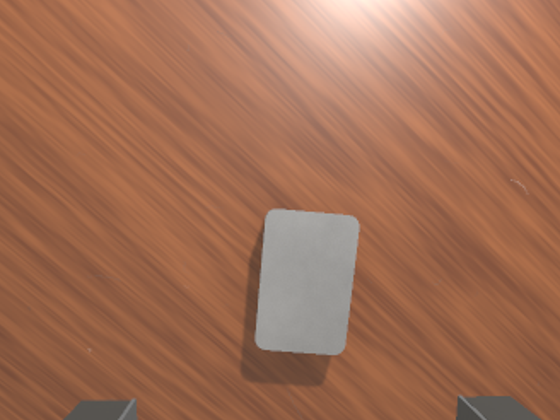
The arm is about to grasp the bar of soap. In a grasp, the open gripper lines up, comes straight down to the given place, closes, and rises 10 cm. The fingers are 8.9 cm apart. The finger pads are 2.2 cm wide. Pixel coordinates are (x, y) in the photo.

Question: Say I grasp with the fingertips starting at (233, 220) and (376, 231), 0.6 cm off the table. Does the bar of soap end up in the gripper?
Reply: Yes
